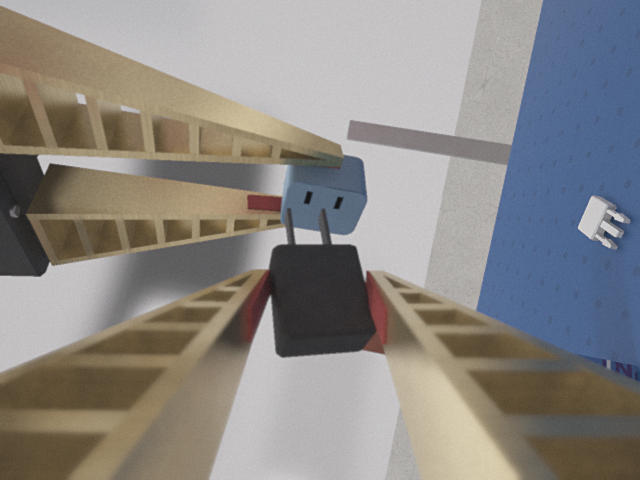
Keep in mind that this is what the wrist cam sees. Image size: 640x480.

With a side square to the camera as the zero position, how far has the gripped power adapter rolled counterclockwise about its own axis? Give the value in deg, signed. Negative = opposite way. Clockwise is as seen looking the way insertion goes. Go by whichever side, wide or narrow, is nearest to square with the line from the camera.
-16
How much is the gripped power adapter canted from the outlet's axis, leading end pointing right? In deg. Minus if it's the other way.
-9
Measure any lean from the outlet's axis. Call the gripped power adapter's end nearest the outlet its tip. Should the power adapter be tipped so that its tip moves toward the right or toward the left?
Its tip should move toward the right.
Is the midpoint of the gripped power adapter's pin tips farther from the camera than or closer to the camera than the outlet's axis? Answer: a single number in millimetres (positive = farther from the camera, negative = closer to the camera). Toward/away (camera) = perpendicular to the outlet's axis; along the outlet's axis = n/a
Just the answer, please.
-8.3
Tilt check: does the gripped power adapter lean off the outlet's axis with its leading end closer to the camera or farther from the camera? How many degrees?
5° closer
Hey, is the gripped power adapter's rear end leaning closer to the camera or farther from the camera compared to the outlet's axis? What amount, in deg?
5° farther
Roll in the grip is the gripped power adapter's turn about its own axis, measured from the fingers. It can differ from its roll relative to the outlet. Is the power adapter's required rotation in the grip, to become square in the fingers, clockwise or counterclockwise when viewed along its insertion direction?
Counterclockwise
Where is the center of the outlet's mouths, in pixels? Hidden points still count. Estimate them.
[323, 200]
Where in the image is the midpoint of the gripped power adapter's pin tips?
[304, 213]
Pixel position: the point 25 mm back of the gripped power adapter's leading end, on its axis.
[314, 271]
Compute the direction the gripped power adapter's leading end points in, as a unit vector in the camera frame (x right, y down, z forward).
[-0.15, -0.82, 0.56]
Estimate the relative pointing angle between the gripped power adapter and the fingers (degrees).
45
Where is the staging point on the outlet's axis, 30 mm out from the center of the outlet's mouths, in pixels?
[323, 259]
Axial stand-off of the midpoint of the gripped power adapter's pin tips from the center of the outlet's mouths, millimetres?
15.3 mm
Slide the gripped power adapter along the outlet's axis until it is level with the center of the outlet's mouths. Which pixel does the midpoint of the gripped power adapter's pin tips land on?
[305, 184]
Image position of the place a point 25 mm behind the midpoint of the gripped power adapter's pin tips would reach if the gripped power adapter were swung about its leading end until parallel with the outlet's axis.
[302, 268]
